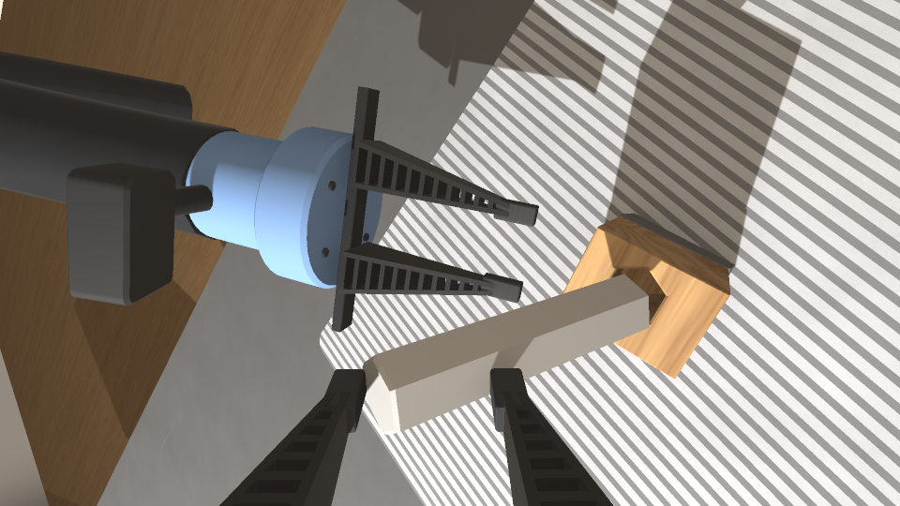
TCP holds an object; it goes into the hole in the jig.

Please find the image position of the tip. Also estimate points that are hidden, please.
[626, 304]

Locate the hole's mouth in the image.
[632, 295]

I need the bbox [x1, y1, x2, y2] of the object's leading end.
[606, 277, 648, 330]

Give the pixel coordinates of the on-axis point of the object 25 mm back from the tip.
[582, 320]

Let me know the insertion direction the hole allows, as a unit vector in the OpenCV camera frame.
[0.47, -0.13, 0.87]

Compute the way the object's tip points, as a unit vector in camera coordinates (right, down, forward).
[0.85, -0.19, 0.50]

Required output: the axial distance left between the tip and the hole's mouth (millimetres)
15

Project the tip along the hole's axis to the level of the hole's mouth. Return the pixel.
[632, 295]

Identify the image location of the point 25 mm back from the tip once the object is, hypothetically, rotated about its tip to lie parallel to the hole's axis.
[615, 320]

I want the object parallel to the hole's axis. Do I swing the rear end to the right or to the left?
right

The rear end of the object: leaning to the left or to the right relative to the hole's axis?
left

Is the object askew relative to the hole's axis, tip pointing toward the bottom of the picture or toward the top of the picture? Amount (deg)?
6° up

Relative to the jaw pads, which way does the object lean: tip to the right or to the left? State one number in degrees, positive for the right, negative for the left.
58

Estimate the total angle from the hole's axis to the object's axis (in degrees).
31
